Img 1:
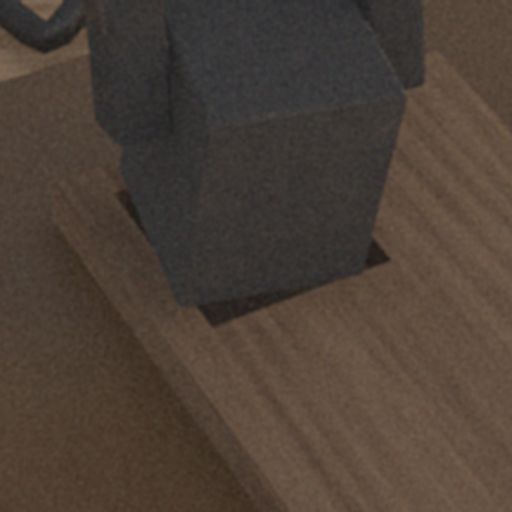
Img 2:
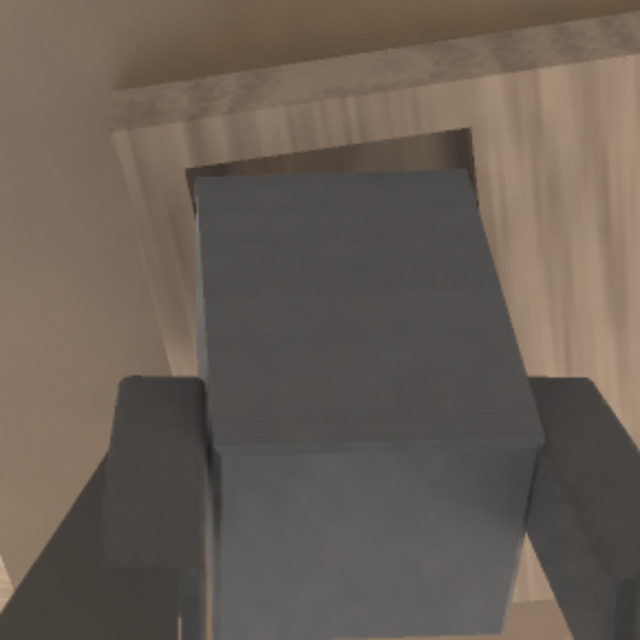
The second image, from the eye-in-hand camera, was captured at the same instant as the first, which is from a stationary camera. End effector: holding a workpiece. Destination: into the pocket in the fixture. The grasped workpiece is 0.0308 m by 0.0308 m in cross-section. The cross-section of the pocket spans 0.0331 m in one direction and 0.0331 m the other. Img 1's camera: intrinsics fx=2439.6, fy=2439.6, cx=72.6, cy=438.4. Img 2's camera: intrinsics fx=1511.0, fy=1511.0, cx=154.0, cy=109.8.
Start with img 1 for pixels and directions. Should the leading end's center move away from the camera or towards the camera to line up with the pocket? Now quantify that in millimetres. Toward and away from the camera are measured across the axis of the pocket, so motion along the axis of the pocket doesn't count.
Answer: 1 mm away
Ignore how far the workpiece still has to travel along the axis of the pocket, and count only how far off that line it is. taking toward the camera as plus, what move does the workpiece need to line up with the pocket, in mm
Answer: -1 mm
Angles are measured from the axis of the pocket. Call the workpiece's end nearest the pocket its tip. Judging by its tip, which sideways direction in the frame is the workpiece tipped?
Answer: Left
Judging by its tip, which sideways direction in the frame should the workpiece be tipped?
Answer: Right
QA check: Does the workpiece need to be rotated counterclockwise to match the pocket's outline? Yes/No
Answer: Yes
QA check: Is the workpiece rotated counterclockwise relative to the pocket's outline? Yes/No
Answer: No
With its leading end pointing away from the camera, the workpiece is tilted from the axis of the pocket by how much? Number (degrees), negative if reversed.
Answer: +1.6
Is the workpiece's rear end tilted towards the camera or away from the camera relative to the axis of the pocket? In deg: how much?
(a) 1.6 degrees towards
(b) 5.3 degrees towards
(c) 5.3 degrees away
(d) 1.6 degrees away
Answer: a
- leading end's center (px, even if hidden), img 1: [238, 224]
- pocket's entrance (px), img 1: [251, 226]
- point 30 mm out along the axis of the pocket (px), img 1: [266, 87]
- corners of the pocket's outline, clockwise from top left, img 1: [113, 193], [287, 132], [392, 260], [212, 327]
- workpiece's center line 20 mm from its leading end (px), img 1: [255, 136]
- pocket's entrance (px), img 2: [343, 257]
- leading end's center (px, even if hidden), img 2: [324, 268]
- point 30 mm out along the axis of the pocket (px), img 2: [366, 442]
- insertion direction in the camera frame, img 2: [0.03, -0.56, 0.83]
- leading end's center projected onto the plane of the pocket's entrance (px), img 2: [323, 259]
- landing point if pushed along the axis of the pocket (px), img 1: [237, 230]
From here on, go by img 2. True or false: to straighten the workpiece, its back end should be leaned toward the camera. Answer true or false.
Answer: true
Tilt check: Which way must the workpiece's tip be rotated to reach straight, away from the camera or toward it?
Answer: The tip must be rotated 3.2° away from the camera.
